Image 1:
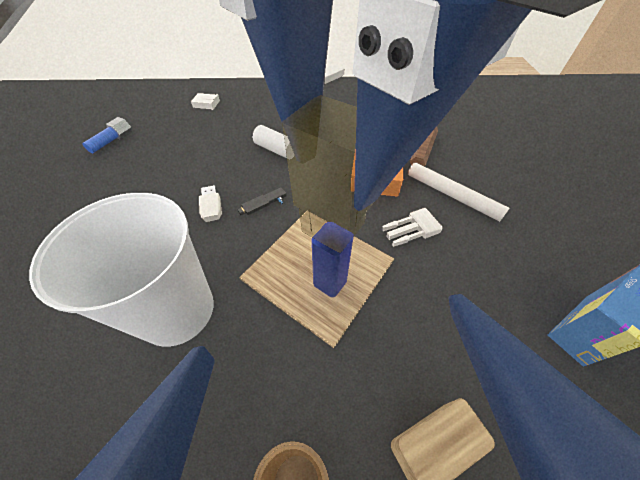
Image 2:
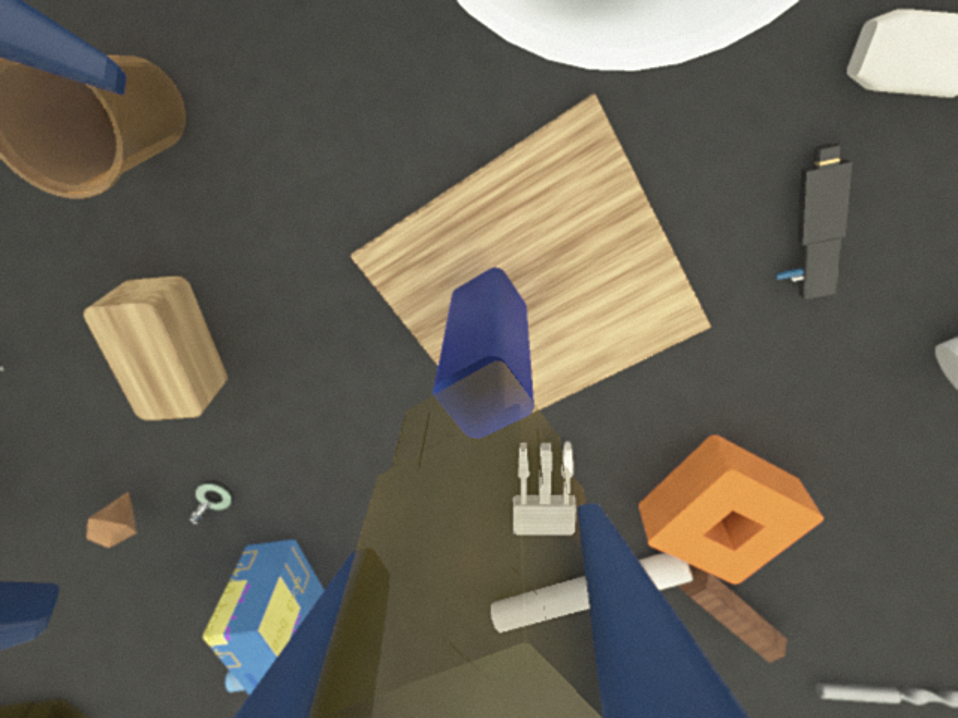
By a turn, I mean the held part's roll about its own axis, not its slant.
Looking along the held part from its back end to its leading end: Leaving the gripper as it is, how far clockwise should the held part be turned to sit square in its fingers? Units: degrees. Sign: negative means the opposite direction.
15

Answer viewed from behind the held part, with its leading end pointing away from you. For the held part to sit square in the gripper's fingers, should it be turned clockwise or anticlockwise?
clockwise
